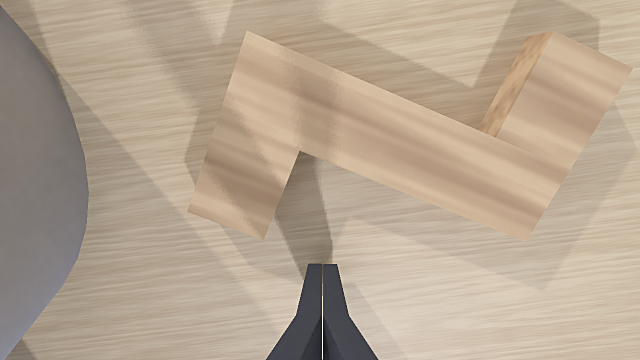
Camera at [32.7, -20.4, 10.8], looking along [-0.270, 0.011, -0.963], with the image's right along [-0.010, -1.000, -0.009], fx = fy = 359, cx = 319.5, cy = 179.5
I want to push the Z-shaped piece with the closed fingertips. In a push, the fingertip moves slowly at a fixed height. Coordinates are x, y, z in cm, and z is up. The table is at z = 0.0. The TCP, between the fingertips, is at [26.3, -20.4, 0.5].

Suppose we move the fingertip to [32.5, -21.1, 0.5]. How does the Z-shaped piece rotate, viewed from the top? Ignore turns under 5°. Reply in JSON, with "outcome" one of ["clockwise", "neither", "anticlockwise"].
{"outcome": "clockwise"}
